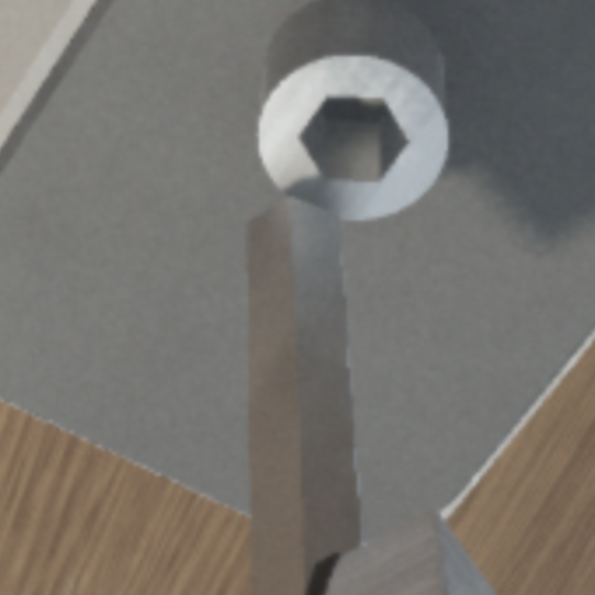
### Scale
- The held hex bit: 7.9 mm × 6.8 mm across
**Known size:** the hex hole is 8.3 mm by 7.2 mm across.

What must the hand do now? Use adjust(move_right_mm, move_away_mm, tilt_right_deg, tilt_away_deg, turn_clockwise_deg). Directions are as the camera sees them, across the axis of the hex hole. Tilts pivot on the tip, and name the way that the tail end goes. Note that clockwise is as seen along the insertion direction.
adjust(4.1, -7.6, -3, -1, -23)
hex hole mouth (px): (353, 139)
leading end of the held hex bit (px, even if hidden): (295, 237)
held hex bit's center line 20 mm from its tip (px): (301, 394)
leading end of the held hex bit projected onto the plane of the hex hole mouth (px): (295, 224)
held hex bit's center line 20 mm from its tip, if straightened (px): (287, 389)
